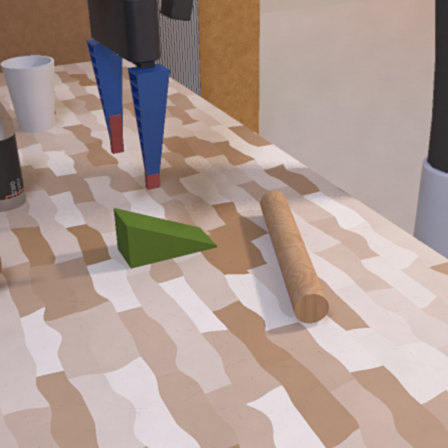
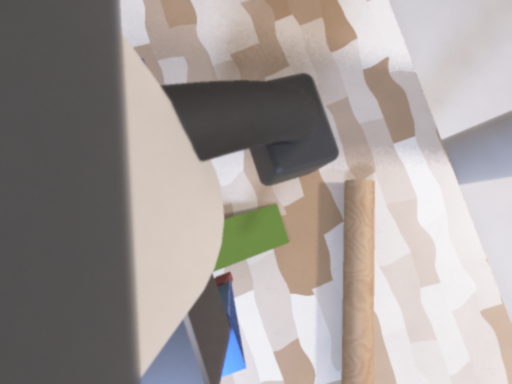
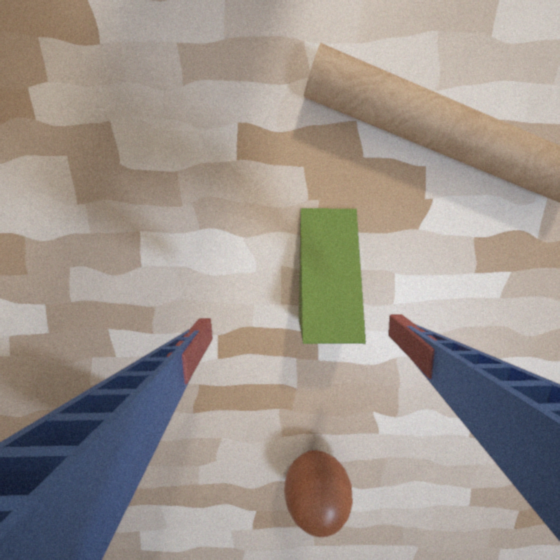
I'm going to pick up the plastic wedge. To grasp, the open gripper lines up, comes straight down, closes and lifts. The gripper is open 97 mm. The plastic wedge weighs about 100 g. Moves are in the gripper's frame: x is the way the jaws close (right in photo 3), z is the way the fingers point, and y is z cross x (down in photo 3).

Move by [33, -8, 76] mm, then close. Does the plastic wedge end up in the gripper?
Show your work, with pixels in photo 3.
Open fingertips: [274, 283] and [393, 281]
Their height above the table: 9 mm
Way in: clear.
The fingers overlap it by 25 mm from their tips.
Width at the pads: 44 mm
Once gripped, the pads press on it head-on.
Weight: about 100 g
Center of mass: [328, 287], 2 mm horizontally from the middle of where it's gripped
The pads can hold that.
Answer: Yes
